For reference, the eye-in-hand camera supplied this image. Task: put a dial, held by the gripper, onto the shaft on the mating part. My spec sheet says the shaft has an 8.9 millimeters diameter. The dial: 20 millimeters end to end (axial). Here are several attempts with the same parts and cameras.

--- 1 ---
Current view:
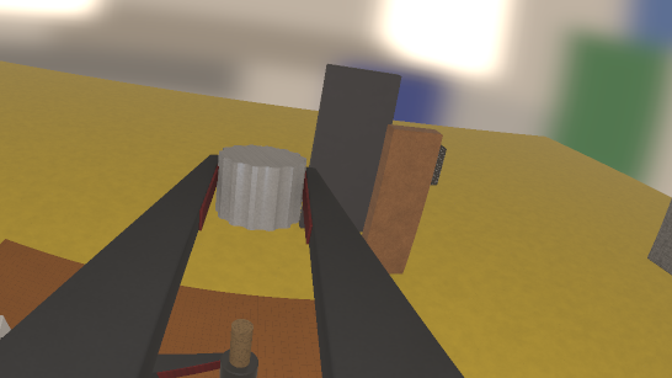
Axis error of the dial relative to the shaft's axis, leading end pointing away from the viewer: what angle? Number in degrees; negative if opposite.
-7

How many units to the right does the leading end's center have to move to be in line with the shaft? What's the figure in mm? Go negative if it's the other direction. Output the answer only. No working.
-1

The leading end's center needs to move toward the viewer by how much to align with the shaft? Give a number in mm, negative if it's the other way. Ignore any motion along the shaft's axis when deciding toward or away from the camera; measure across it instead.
-1

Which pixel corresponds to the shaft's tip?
(242, 326)

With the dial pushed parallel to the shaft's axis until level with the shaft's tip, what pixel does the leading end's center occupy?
(245, 328)

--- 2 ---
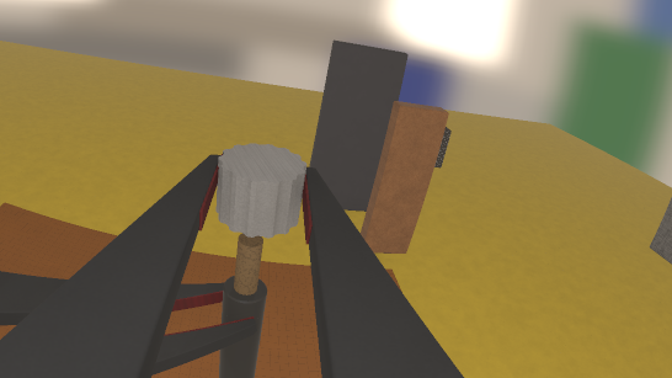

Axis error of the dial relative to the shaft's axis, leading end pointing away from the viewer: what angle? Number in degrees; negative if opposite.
2

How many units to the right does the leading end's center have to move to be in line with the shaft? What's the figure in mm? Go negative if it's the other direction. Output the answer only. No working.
-1

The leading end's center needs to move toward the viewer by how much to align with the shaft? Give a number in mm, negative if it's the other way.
1

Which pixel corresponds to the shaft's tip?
(250, 239)

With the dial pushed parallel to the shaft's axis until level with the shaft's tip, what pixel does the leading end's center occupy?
(254, 237)

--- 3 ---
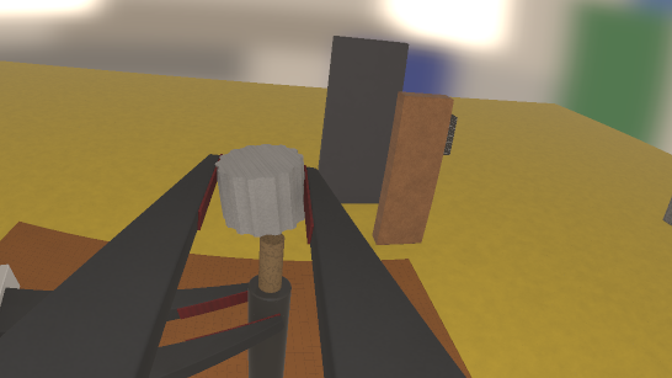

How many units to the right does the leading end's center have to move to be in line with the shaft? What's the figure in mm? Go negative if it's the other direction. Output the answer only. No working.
3

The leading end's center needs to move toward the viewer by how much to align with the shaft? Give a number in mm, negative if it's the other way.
-2

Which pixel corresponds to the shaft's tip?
(272, 237)

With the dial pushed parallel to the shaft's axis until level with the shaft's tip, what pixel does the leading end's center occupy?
(263, 240)

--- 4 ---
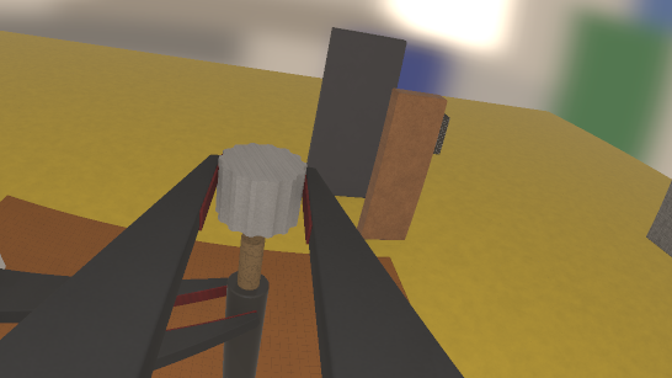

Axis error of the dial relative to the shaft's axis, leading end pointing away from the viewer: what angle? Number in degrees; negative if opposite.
0

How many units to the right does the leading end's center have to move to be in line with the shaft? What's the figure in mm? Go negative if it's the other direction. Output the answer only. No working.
0

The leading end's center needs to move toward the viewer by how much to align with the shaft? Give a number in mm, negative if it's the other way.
-4

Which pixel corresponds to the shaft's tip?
(253, 237)

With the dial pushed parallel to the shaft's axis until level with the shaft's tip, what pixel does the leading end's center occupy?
(253, 244)

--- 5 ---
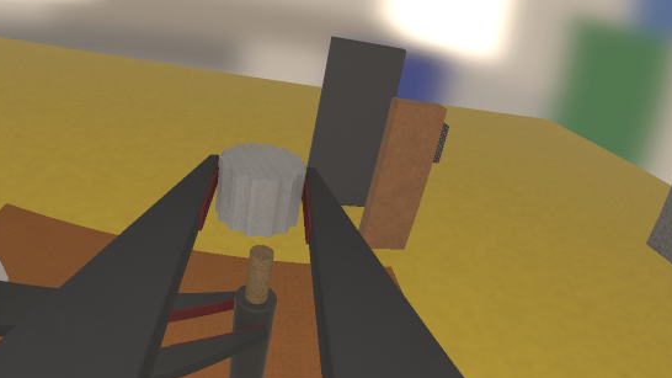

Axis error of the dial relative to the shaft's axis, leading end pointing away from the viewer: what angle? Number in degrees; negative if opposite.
0

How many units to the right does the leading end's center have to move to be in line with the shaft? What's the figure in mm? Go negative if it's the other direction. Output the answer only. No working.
4

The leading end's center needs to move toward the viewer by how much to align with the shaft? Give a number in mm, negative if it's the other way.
-2

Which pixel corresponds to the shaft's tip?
(262, 252)

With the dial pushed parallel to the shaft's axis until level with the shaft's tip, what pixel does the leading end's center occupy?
(252, 253)

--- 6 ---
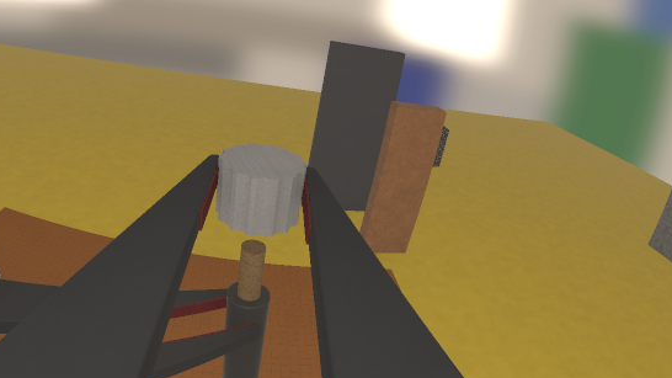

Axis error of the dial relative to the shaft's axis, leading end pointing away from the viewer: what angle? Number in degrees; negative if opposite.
0

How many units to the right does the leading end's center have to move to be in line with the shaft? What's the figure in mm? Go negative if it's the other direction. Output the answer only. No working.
0

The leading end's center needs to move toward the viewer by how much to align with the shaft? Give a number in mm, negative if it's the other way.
0

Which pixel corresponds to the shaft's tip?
(253, 246)

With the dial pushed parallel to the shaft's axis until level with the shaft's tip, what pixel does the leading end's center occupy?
(253, 246)

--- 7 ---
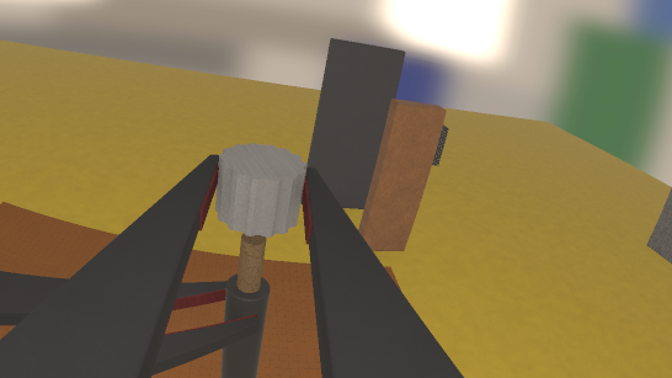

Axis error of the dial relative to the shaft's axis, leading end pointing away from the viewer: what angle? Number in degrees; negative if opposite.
0

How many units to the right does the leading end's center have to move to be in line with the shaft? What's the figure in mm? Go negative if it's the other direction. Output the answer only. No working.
0

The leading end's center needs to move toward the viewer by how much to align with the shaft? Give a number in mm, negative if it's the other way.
0

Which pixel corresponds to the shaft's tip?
(253, 237)

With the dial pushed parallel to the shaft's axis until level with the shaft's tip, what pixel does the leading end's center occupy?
(253, 237)

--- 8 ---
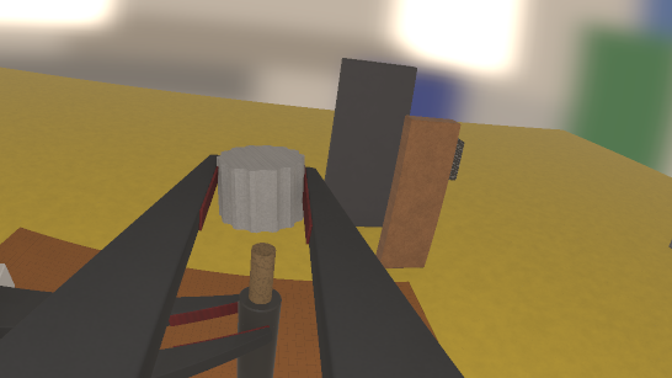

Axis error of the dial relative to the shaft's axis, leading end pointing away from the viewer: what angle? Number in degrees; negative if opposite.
-3

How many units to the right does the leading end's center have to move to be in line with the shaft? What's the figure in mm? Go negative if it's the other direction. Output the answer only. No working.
2

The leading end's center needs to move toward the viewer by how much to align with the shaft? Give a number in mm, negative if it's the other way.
-4

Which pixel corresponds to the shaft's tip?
(263, 249)

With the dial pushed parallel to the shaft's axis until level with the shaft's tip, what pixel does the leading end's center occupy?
(258, 254)
